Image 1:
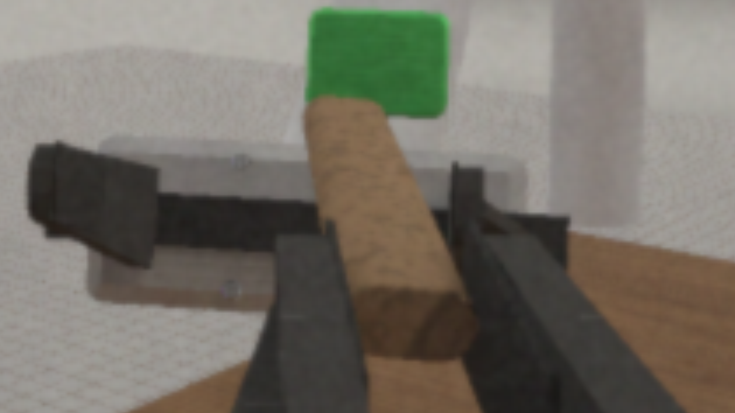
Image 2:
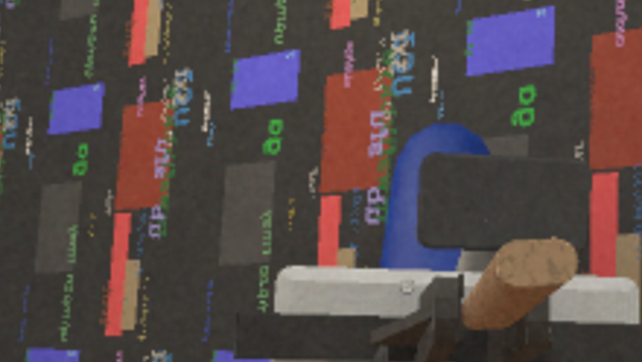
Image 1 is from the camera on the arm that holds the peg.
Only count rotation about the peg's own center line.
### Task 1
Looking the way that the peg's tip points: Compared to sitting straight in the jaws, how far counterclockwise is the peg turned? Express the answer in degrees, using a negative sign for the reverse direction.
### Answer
-6
